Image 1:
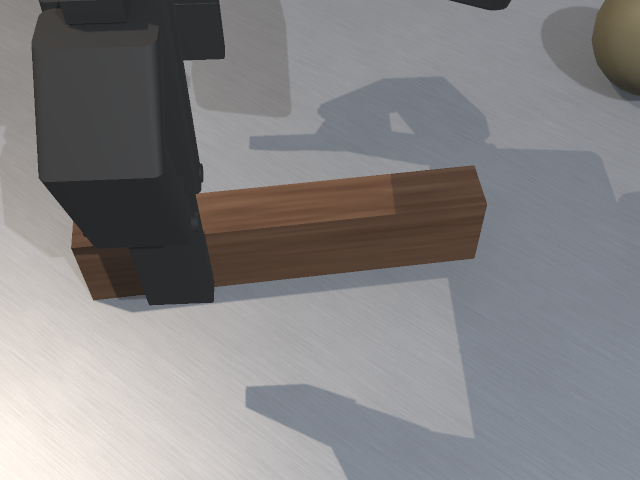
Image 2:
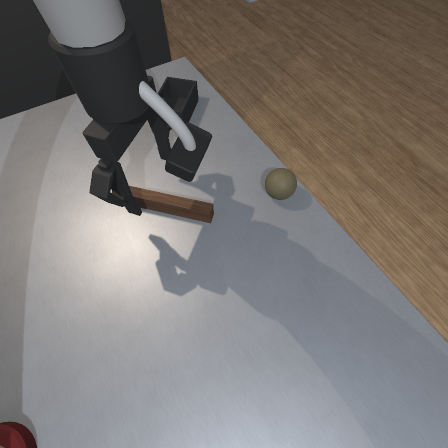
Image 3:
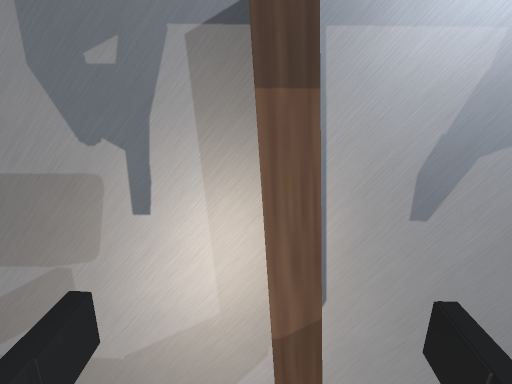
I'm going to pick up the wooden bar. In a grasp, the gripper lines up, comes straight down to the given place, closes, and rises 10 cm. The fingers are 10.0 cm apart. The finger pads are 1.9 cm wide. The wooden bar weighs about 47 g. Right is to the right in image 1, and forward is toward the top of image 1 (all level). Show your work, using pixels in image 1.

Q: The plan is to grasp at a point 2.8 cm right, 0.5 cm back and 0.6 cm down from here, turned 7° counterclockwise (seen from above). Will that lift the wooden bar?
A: Open fingertips: (258, 83) and (299, 308)
Their height above the table: 3.9 cm
Way in: clear.
Between the pads: nothing. They close 0.8 cm short of it.
Answer: No
